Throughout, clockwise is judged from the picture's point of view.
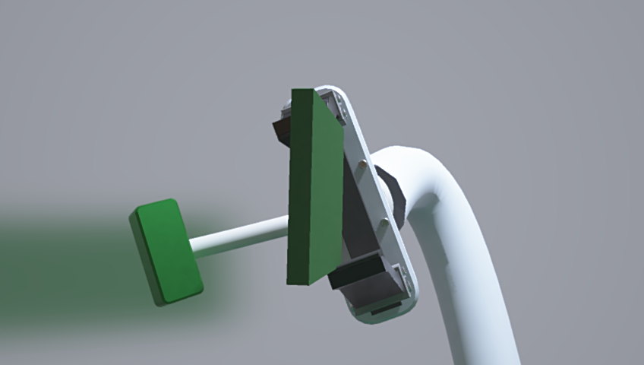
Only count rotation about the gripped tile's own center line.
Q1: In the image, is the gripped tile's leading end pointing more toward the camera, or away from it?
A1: Toward
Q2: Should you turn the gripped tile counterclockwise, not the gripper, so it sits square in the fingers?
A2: Yes
